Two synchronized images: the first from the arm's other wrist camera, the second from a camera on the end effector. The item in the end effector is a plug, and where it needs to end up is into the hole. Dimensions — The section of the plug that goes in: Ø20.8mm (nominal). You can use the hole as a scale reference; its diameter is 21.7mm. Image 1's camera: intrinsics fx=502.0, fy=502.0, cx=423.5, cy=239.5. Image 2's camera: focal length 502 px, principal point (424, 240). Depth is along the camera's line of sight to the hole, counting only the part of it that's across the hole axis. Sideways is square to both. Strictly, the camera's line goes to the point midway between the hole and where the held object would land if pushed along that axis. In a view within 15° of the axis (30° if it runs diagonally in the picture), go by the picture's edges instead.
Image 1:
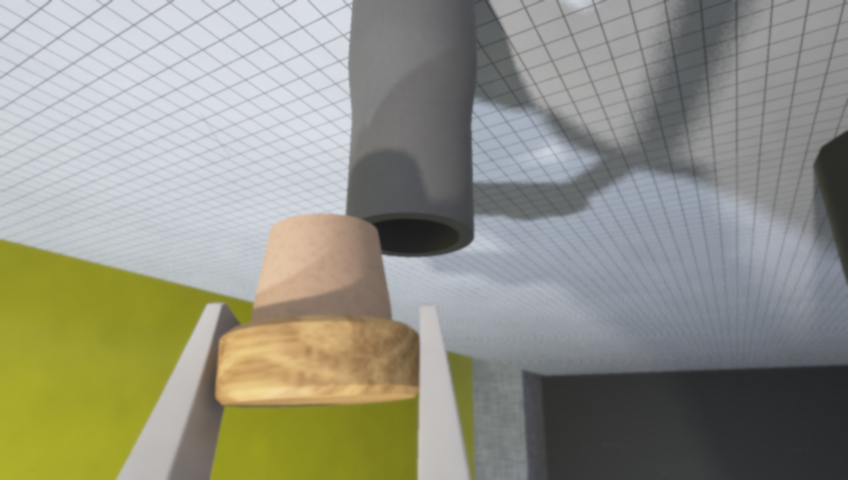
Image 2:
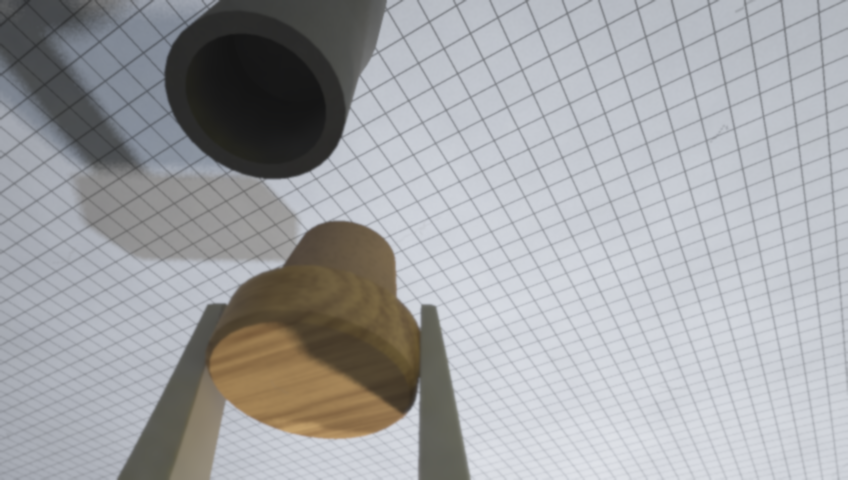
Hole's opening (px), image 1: (409, 237)
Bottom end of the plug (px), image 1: (324, 234)
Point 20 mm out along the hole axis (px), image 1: (407, 330)
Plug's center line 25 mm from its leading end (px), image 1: (322, 394)
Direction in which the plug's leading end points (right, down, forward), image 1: [-0.05, -0.94, 0.35]
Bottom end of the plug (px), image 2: (347, 259)
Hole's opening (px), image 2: (257, 104)
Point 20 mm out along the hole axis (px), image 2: (214, 172)
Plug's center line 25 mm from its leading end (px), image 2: (312, 381)
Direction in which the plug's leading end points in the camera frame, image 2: [0.07, -0.64, 0.76]
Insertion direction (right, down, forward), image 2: [0.01, -0.64, 0.77]
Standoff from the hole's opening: 9 mm
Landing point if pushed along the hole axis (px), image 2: (352, 228)
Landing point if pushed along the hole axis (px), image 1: (328, 186)
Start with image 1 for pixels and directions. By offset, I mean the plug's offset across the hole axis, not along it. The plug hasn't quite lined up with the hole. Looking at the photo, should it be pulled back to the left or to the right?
It should be pulled back to the right.
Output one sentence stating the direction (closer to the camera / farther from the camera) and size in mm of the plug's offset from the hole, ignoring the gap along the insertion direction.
The plug is 23 mm closer to the camera.
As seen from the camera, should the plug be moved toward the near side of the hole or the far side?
far
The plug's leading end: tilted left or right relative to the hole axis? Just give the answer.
Left
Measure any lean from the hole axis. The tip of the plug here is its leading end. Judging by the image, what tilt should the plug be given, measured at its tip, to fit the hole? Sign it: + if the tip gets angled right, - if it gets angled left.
3.5°
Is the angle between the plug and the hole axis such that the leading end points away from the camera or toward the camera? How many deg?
Away, 0.9°
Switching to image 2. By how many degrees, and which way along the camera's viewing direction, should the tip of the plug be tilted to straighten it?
1.9° away from the camera
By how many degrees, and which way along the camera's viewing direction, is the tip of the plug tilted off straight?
1.9° toward the camera
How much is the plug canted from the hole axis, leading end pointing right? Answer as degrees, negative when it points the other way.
+3.1
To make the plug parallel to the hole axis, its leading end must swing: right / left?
Left
